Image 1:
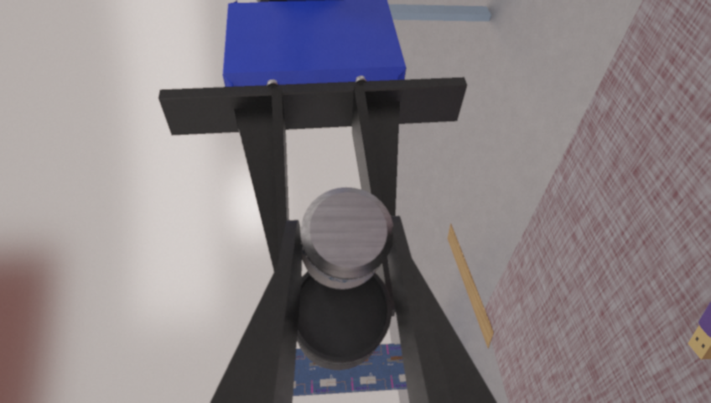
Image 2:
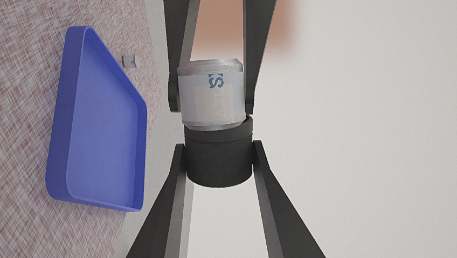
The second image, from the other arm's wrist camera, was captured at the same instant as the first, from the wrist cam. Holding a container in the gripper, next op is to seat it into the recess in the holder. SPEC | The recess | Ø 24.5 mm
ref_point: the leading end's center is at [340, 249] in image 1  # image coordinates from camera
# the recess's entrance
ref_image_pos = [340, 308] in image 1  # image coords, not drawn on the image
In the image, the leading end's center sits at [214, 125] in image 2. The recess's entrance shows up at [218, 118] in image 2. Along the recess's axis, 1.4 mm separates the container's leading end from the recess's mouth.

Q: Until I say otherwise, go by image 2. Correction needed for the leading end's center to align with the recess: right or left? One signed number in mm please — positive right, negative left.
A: 1
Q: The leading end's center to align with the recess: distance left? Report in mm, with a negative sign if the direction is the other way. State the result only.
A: -1
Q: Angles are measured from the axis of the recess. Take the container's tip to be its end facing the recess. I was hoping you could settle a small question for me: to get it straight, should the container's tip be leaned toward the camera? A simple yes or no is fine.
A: No
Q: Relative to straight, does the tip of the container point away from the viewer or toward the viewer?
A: toward
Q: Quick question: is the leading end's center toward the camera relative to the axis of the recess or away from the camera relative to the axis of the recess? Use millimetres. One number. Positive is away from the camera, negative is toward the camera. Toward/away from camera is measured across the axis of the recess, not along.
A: -15
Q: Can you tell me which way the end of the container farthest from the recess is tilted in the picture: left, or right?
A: Left
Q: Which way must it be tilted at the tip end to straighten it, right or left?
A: left
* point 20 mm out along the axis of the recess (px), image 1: [343, 290]
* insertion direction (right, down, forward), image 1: [-0.06, 0.41, 0.91]
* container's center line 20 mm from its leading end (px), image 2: [210, 66]
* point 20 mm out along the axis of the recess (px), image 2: [216, 66]
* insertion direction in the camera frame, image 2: [0.02, 0.96, 0.27]
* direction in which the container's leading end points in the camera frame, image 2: [0.07, 0.98, 0.18]
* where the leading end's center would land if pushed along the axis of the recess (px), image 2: [214, 129]
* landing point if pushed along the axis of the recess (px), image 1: [340, 251]
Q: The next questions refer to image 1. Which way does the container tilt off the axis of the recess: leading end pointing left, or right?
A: left
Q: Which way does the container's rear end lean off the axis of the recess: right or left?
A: right
